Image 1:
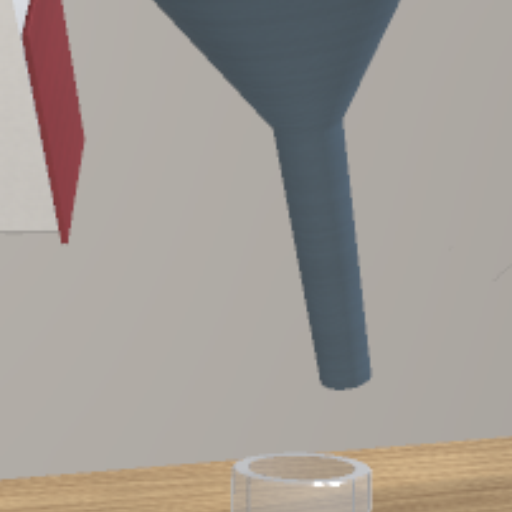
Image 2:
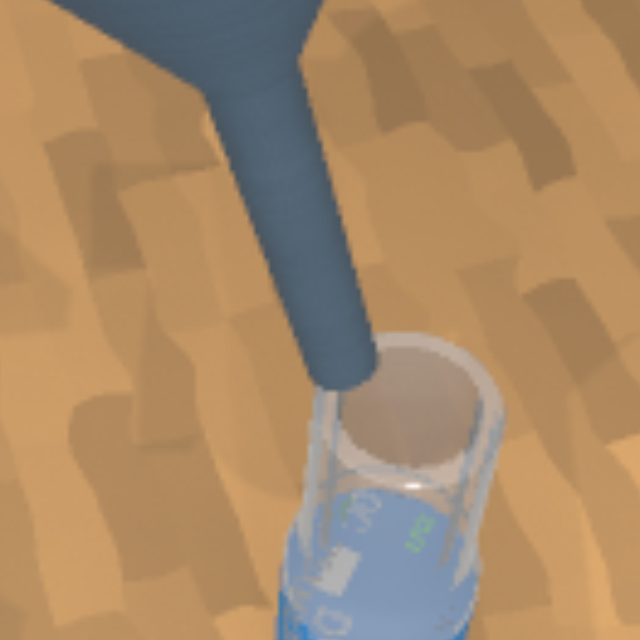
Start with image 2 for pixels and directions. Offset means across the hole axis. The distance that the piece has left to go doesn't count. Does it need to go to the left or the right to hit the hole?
right
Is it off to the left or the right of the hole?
left
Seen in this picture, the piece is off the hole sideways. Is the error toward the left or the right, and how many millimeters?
Toward the left, 8 mm
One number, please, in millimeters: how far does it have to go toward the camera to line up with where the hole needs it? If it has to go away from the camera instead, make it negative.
-7 mm
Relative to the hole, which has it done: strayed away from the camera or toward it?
toward
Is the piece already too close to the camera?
Yes
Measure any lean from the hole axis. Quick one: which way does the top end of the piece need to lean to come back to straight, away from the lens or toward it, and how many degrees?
Toward the lens, 8°
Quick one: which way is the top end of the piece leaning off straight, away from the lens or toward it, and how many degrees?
Away from the lens, 8°
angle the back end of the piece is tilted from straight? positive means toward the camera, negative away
-8°
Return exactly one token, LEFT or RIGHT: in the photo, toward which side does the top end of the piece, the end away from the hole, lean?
LEFT
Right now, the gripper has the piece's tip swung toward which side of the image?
Right
